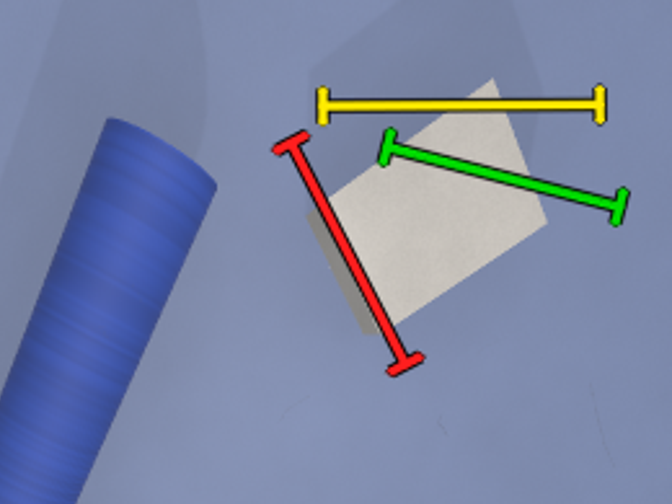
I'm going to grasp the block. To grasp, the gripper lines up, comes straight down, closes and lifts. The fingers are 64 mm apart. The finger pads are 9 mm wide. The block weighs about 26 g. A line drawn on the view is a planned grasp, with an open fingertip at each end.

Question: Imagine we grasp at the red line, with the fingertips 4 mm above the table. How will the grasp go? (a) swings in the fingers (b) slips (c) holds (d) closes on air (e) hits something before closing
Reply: c
